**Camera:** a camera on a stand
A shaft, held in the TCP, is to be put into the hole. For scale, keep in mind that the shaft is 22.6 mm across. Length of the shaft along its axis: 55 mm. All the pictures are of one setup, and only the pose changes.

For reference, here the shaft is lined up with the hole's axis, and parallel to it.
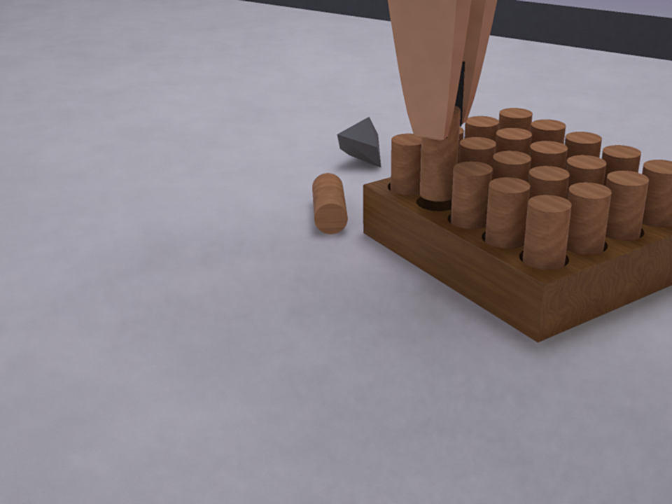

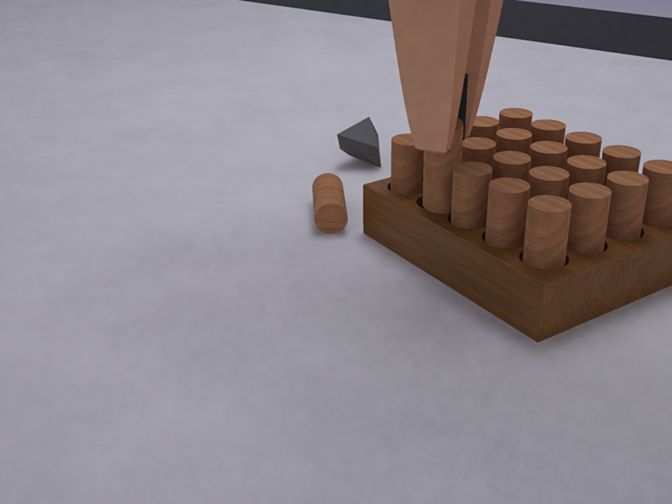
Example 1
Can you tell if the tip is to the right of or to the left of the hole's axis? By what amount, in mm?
2 mm right

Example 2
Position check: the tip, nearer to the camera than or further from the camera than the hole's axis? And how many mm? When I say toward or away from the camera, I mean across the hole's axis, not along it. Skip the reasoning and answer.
6 mm nearer

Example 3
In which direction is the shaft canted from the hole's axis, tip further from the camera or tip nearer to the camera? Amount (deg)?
7° further

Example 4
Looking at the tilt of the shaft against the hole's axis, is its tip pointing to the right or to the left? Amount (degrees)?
0°

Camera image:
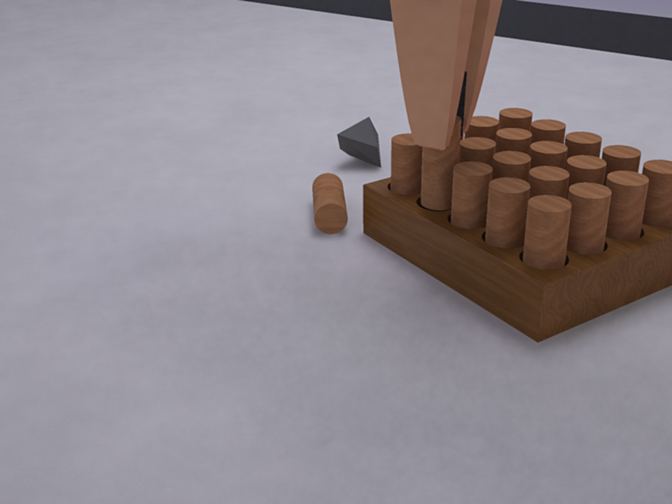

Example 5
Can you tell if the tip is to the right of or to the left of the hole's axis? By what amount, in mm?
1 mm right

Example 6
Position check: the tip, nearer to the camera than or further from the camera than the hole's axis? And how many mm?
1 mm nearer

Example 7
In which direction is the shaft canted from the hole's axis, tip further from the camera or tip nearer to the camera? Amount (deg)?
0°

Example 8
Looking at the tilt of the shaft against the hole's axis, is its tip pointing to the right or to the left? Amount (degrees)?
0°

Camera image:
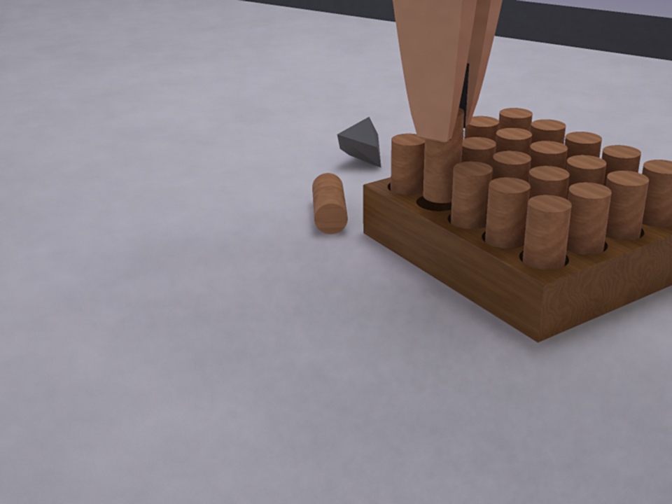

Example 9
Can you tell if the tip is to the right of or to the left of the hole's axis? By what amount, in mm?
2 mm right

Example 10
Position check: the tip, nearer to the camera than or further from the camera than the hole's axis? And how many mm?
0 mm

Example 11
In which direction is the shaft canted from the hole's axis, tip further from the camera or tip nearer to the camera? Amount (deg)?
0°

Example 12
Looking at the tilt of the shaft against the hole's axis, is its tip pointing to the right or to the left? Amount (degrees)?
0°
